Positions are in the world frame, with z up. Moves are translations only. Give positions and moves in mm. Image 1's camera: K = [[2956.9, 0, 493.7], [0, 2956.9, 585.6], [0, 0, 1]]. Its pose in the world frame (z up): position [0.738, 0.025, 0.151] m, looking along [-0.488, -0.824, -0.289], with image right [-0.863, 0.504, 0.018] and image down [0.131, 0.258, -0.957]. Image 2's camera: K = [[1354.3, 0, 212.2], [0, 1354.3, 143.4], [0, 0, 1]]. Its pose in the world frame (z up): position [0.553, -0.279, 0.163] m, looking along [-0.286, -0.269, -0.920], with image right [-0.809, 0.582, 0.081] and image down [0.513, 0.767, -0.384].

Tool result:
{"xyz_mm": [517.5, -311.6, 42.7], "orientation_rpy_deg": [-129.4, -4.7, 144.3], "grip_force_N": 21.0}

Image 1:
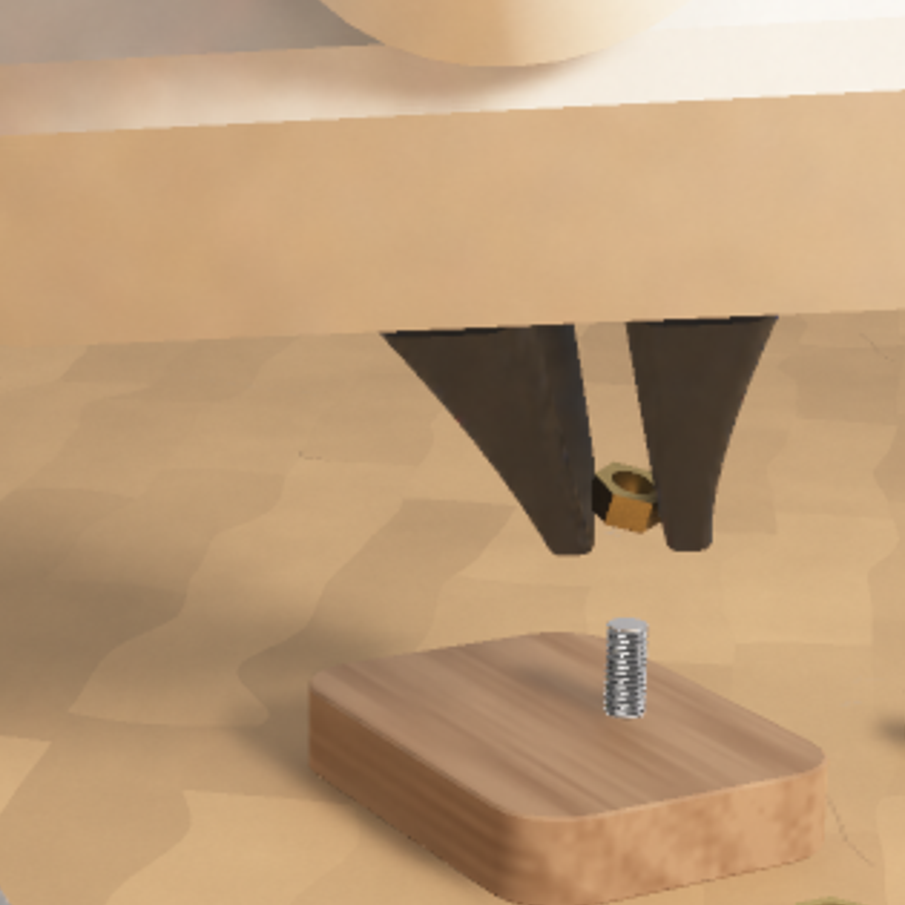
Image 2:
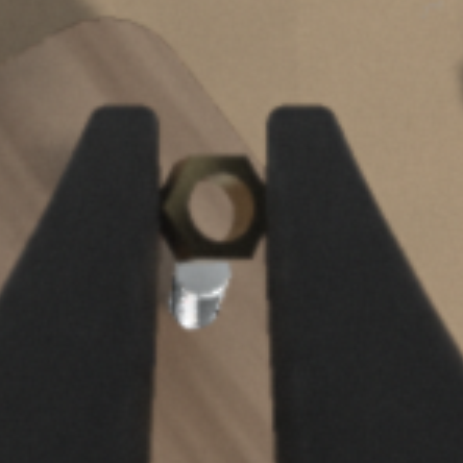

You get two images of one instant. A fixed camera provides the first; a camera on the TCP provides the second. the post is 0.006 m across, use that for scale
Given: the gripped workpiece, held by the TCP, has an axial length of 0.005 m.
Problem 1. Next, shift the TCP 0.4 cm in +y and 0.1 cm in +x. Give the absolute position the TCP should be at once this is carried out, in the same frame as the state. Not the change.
[518.5, -307.6, 42.7]
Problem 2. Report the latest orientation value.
[-129.4, -4.7, 144.3]
